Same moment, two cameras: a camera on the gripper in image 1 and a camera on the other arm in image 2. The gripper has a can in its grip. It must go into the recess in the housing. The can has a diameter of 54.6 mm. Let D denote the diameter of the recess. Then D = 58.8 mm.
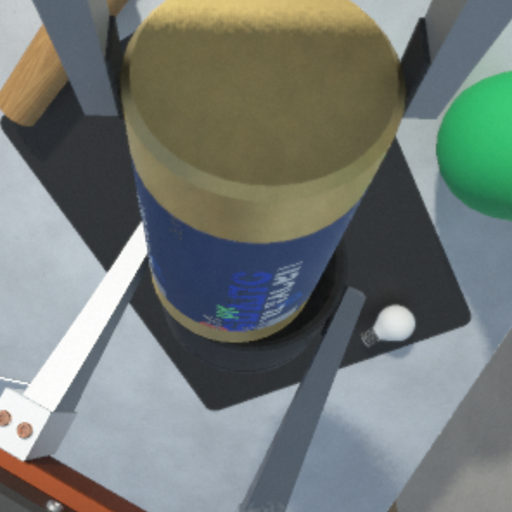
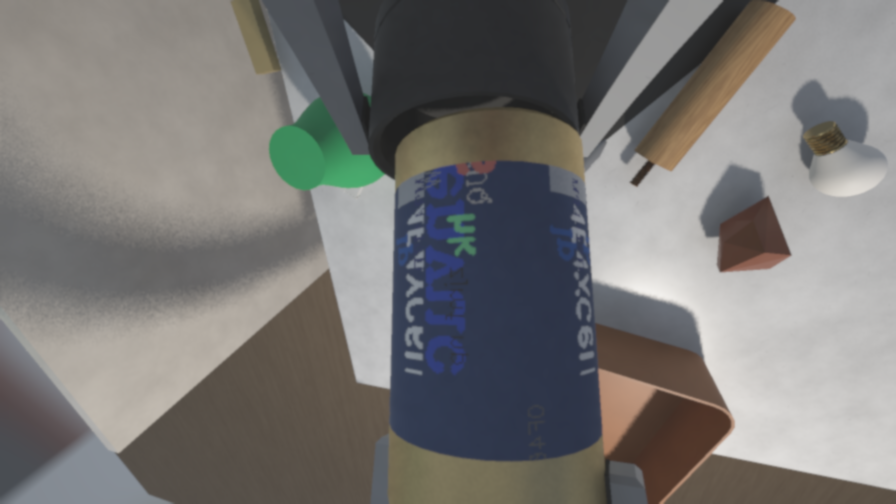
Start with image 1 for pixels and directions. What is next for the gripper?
Tilt the can's rear end 3° towards the camera, pivoting on its leading end. Move the can 5.7 mm right and 5.1 mm away from the camera. Then guide it straight in.
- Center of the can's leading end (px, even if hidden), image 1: [232, 265]
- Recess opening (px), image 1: [251, 256]
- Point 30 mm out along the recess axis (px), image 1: [259, 218]
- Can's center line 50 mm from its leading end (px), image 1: [244, 188]
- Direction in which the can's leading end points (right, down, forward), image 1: [-0.01, 0.38, 0.92]
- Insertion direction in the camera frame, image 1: [0.01, 0.34, 0.94]
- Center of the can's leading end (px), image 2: [486, 155]
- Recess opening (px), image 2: [471, 158]
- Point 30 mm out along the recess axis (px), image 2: [472, 248]
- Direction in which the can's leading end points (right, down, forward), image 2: [0.00, -0.99, 0.16]
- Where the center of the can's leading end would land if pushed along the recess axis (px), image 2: [486, 148]
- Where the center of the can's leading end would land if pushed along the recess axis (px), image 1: [232, 267]
